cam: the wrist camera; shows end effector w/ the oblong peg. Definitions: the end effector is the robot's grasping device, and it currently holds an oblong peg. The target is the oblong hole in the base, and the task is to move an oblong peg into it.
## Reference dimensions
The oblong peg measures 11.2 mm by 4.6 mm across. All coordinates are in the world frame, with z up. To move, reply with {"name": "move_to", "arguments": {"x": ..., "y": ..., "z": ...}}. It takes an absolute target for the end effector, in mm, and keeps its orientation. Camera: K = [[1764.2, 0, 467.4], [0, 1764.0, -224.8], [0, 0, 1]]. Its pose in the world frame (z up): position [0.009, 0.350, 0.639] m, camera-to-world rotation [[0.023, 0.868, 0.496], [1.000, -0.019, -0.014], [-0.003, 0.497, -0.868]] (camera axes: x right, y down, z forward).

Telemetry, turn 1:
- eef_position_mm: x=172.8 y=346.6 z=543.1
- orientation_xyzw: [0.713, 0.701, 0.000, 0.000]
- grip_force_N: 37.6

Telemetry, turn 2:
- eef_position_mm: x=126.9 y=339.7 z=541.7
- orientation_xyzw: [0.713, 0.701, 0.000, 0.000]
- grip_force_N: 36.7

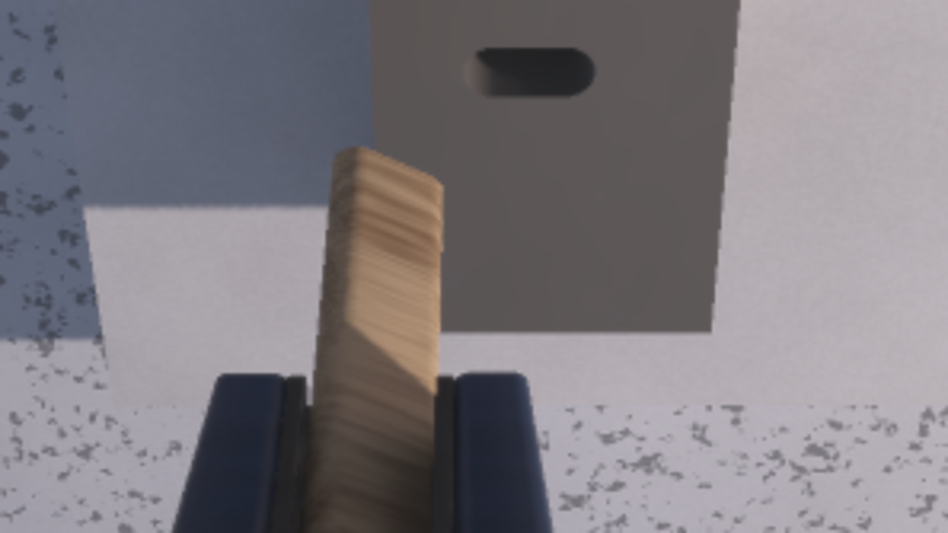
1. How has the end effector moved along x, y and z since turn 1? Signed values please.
x=-45.9 y=-6.9 z=-1.4

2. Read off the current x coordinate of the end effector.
126.9
